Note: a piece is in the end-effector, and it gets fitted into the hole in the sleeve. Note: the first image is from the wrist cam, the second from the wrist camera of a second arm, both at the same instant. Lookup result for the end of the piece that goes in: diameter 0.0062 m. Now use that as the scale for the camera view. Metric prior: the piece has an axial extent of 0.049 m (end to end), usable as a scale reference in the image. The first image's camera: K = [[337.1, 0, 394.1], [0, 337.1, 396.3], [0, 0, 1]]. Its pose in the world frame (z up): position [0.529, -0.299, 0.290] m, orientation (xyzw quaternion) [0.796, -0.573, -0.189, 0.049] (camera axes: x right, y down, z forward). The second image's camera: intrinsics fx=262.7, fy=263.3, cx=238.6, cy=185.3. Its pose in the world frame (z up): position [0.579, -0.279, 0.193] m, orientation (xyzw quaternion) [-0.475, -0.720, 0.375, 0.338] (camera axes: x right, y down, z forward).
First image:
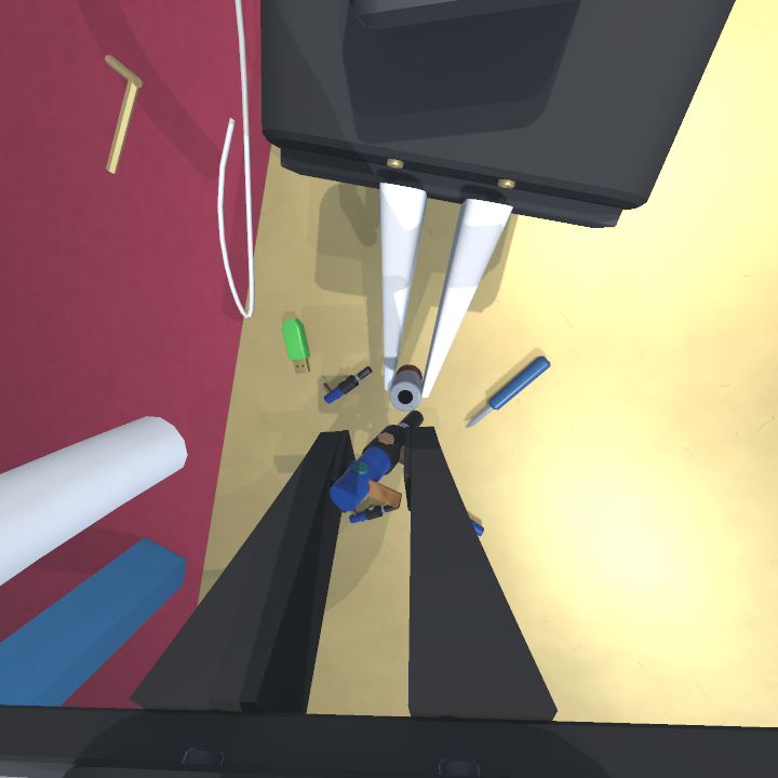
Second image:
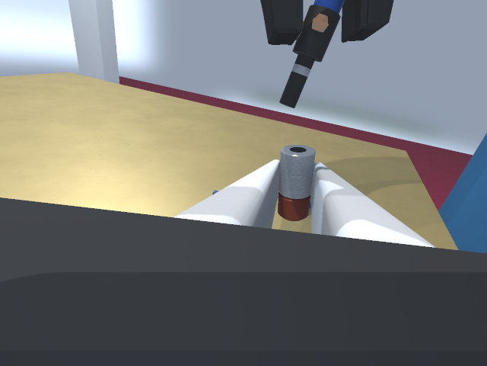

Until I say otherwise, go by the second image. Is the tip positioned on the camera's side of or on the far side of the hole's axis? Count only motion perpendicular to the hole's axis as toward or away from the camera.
far side
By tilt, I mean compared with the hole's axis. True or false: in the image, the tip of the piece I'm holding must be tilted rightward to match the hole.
True
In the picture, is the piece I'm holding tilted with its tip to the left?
Yes
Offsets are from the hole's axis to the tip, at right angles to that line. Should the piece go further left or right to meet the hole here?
right
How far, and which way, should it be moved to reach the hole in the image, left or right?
5.3 mm right
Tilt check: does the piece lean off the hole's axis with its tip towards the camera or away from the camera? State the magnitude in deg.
7° towards
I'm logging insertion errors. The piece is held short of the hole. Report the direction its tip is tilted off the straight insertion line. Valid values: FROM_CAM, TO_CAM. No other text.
TO_CAM
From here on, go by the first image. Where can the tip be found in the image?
(416, 417)
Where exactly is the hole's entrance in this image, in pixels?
(405, 397)
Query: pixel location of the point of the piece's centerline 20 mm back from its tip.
(392, 443)
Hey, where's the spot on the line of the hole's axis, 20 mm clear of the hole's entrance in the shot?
(401, 416)
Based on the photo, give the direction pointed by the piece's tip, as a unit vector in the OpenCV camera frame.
[0.43, -0.37, 0.82]
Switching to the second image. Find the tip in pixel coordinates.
(286, 105)
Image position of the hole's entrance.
(298, 149)
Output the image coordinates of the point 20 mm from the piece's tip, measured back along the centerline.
(310, 47)
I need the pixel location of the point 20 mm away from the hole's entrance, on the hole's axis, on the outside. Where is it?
(302, 95)
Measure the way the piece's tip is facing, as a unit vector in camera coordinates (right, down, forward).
[-0.33, 0.86, 0.38]
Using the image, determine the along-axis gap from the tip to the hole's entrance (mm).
16.4
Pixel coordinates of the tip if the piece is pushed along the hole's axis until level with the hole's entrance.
(284, 148)
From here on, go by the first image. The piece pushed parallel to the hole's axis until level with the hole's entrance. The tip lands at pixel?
(417, 401)
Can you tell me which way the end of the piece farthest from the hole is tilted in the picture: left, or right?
Left
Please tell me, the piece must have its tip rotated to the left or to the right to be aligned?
To the left.
